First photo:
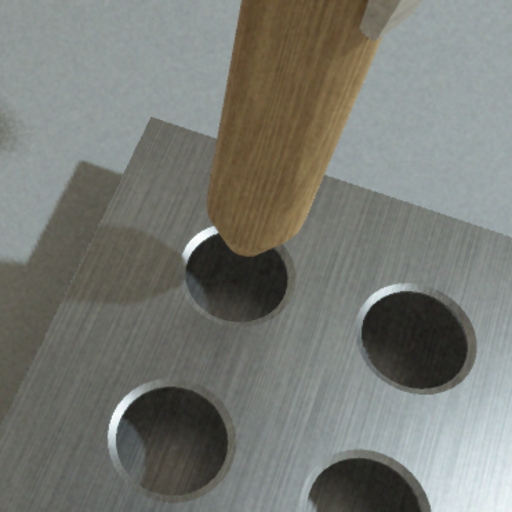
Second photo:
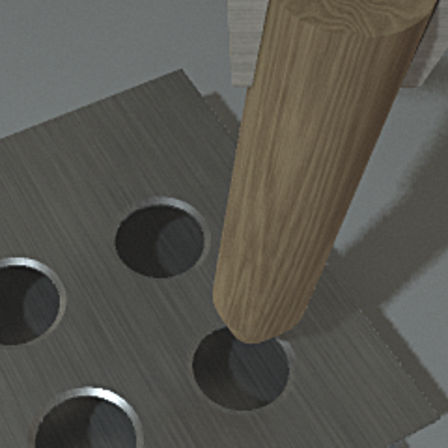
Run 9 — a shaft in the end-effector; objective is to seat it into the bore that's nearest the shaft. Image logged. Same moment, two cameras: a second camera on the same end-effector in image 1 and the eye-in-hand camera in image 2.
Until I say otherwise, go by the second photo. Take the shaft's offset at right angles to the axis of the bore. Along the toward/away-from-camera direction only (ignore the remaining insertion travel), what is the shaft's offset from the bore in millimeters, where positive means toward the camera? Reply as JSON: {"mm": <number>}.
{"mm": -0.9}
